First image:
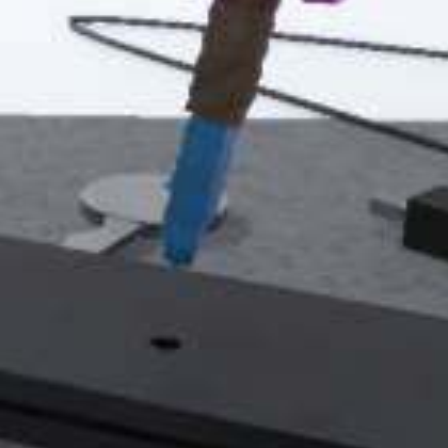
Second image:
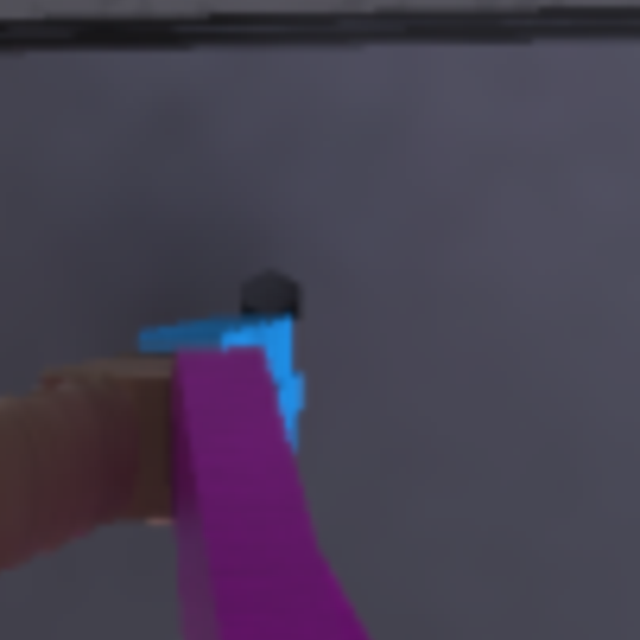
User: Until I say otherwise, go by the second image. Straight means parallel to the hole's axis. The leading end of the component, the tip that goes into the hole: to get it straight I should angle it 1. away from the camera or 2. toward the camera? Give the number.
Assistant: 2
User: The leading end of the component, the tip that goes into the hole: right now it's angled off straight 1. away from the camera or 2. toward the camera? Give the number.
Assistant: 1
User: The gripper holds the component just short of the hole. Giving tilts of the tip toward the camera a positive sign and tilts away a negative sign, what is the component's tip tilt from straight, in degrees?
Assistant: -16°
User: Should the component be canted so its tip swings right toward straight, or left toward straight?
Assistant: Left
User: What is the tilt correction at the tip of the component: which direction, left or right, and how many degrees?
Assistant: Left, 12°
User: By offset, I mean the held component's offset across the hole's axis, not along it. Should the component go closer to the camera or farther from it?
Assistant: Closer
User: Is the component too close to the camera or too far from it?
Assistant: Too far
